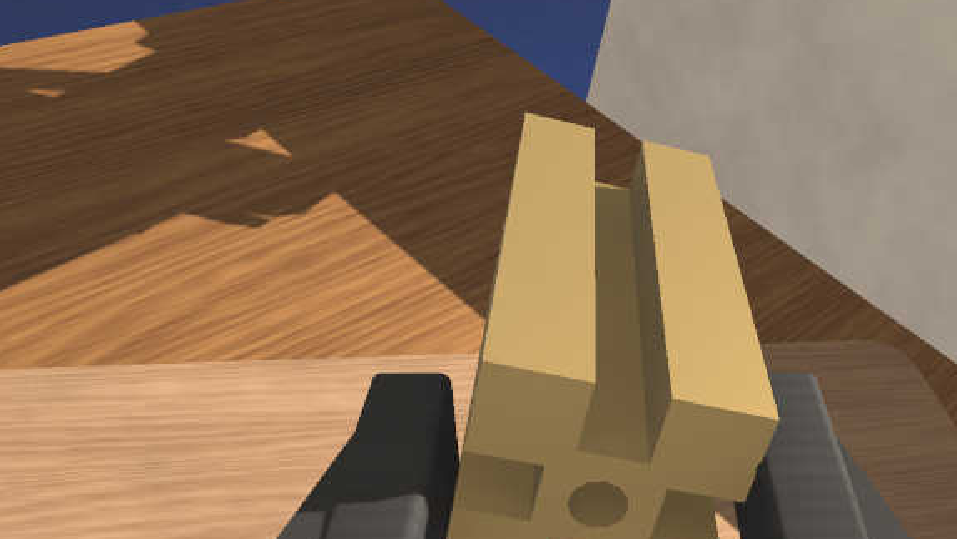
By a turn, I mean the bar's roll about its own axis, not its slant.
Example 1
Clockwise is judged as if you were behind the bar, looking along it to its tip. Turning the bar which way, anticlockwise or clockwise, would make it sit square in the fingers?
Anticlockwise
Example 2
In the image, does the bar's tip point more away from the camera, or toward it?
Away
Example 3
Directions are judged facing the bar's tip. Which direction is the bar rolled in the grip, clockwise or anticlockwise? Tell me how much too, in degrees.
13 degrees anticlockwise
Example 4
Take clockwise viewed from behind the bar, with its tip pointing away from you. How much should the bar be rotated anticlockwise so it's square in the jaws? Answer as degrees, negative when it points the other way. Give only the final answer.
13
